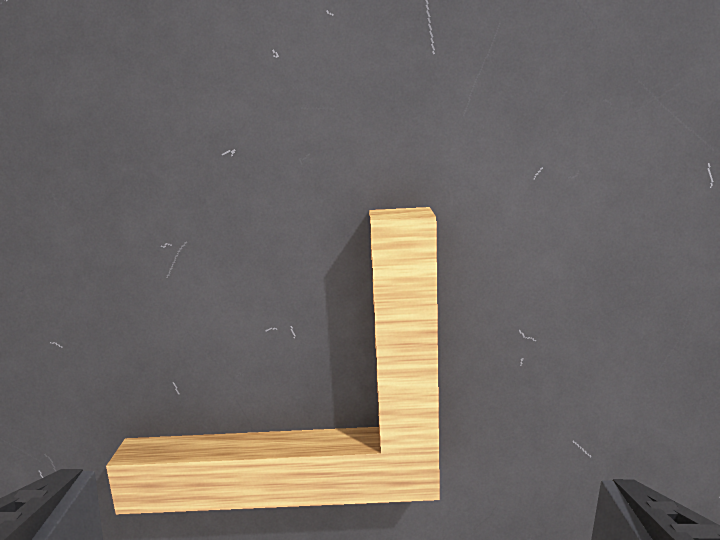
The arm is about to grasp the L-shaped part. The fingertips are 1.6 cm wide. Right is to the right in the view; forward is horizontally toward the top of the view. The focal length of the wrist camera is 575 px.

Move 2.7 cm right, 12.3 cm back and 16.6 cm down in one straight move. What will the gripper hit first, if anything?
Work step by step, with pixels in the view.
Path of the gripper's tip: (348, 511) to (407, 492)
Height above the table: 15.6 cm to -1.0 cm
After 16.8 cm, a finger hits the L-shaped part at (303, 505).
Answer: The L-shaped part

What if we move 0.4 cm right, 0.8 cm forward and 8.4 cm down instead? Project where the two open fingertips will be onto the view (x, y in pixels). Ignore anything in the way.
(224, 304) and (505, 310)

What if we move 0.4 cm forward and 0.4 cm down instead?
(107, 473) and (587, 482)

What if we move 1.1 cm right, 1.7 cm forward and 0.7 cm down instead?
(168, 402) and (649, 411)
